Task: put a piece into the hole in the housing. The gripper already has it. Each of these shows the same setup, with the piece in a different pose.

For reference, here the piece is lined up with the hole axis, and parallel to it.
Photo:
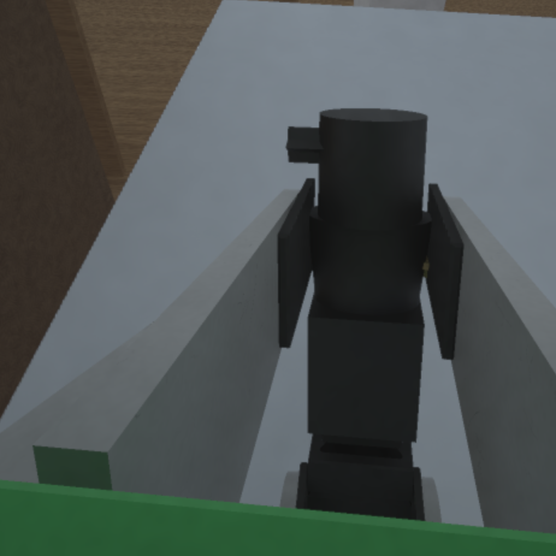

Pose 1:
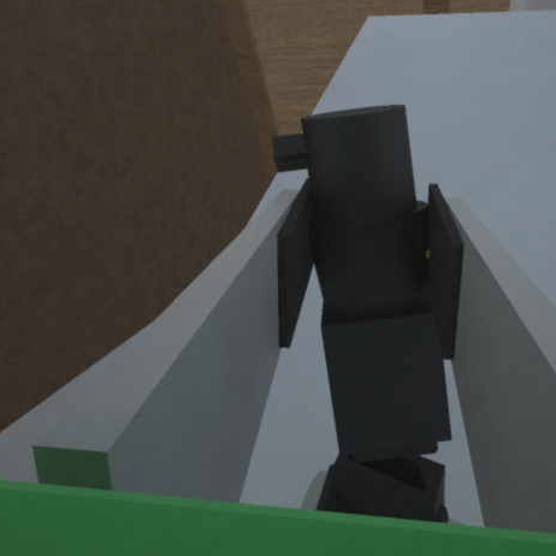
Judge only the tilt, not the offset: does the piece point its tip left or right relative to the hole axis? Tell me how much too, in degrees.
Right, 5°

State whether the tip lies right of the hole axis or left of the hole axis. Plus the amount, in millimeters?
Right, 1.5 mm
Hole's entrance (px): (388, 463)
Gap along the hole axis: 6.2 mm
